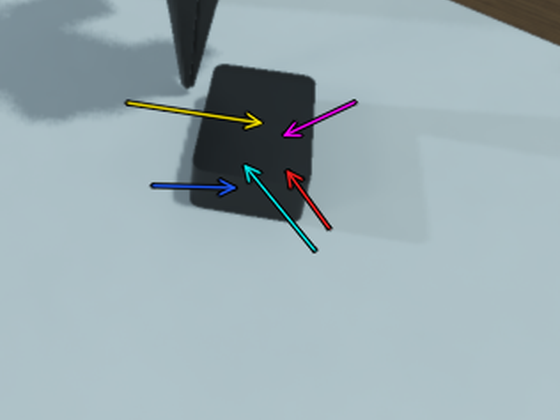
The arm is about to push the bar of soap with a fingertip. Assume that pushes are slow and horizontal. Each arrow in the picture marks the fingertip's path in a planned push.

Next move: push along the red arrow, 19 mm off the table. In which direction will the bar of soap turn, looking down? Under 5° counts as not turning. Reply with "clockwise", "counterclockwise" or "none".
none
